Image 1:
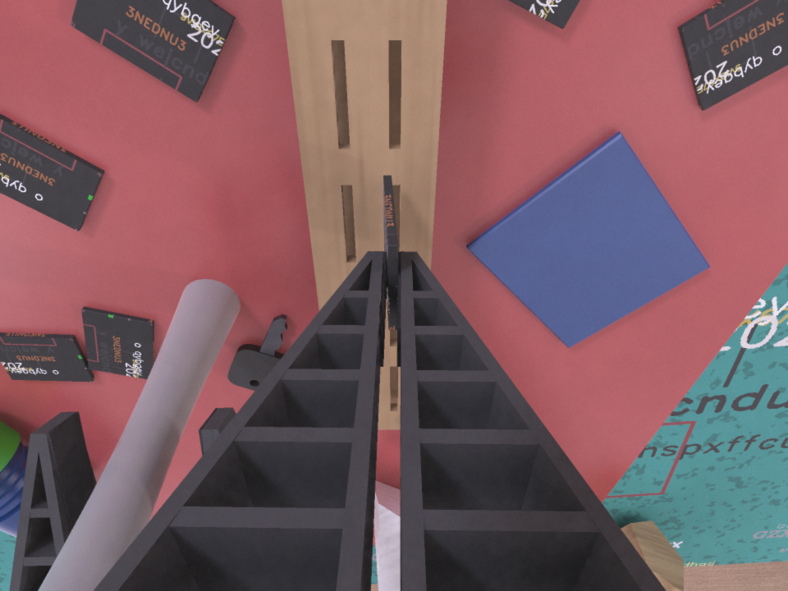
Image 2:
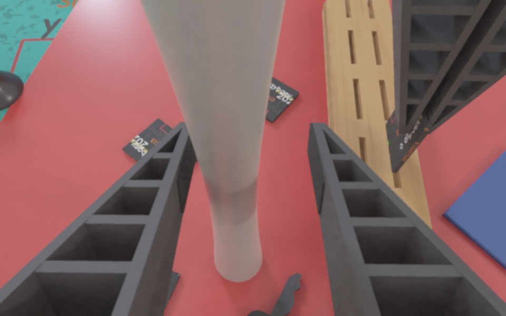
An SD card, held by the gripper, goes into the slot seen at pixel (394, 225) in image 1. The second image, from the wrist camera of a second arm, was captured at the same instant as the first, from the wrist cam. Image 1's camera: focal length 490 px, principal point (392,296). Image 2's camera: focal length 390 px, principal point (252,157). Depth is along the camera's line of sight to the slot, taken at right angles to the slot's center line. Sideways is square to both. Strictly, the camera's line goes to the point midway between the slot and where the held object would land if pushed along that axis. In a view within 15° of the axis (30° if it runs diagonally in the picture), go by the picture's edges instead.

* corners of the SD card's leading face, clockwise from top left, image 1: (383,174), (391,174), (391,252), (384,252)
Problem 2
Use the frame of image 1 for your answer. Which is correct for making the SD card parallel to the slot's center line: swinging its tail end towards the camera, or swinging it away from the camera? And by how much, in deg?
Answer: 1.5 degrees towards
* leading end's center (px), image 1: (387,216)
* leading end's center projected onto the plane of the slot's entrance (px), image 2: (388,152)
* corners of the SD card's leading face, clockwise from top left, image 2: (385,124), (389,125), (396,173), (391,172)
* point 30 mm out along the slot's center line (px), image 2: (420,121)
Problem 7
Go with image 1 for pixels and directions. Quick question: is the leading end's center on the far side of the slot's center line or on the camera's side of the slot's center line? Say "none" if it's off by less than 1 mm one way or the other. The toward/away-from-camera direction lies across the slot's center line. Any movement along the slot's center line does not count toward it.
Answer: camera's side
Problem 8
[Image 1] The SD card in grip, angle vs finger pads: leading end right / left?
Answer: left
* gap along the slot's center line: 3.4 mm
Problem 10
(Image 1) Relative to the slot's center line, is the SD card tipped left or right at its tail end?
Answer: right
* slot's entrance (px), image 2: (394,162)
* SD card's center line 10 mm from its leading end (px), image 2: (399,135)
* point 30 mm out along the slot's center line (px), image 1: (396,290)
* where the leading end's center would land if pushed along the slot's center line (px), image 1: (387,210)
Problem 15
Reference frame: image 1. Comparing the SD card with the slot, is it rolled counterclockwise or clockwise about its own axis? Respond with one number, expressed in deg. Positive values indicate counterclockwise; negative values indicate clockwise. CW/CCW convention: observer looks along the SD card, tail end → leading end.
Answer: 0.0
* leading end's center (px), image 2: (390,148)
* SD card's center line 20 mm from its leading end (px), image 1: (390,259)
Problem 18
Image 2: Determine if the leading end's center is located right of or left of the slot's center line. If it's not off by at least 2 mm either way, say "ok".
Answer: left
